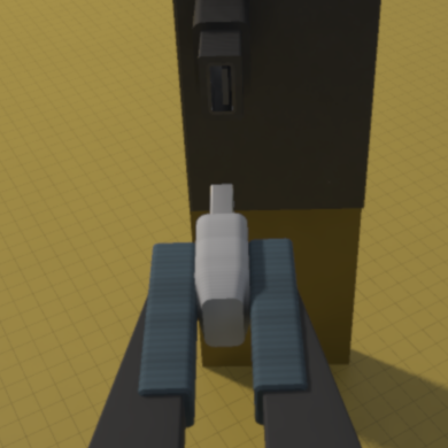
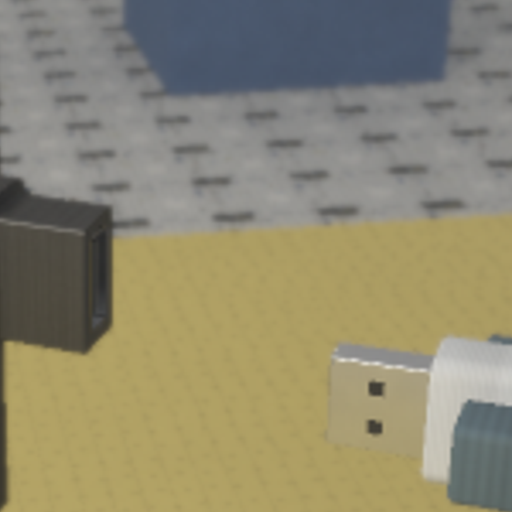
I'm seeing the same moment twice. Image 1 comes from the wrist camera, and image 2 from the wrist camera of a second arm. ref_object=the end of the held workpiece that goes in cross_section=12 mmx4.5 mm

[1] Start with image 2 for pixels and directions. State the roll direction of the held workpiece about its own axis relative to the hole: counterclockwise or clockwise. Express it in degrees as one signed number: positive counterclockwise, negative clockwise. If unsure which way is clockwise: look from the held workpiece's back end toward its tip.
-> 0
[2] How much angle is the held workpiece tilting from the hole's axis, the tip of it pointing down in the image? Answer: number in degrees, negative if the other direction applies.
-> 1
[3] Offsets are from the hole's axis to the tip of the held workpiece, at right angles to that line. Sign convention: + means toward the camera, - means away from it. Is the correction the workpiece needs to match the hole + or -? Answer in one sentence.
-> The correction is +.
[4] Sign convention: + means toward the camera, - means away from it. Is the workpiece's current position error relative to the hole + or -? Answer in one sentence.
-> The error is -.
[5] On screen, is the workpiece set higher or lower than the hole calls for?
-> lower
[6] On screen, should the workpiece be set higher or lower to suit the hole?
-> higher
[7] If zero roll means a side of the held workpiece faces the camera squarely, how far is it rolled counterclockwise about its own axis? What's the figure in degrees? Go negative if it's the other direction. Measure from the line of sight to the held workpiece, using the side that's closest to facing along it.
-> 28
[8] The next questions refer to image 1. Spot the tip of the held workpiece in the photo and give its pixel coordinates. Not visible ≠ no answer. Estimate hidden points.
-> (223, 206)
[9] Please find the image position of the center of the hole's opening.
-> (221, 88)
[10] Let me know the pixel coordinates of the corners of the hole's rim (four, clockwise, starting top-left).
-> (209, 65), (230, 65), (232, 111), (212, 111)
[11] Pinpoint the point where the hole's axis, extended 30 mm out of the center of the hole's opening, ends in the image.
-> (218, 165)
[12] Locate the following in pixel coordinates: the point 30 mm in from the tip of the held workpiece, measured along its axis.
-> (223, 310)
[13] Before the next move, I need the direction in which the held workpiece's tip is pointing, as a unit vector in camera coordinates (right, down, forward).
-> [-0.02, -0.59, 0.81]
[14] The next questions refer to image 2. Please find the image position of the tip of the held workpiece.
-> (332, 392)
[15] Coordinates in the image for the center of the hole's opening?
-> (98, 280)
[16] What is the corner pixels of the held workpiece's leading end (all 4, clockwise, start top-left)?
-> (338, 341), (334, 427), (325, 443), (330, 356)
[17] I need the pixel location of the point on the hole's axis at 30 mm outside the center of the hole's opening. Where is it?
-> (332, 316)
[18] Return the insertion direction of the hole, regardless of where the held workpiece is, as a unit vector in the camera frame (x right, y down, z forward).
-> [-0.89, -0.15, 0.43]
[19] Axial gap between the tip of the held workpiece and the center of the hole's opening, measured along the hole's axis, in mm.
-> 30 mm
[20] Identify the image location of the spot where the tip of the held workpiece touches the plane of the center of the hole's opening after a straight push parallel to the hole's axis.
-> (100, 351)
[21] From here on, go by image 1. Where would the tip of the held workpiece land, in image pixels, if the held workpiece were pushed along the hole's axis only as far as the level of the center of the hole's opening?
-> (225, 126)
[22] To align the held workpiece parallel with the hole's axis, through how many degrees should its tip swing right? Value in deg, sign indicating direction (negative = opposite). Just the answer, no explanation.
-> 1
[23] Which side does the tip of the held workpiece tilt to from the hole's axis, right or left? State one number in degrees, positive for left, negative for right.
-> 1
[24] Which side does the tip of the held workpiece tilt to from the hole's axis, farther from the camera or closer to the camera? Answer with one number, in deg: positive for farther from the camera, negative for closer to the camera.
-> 1
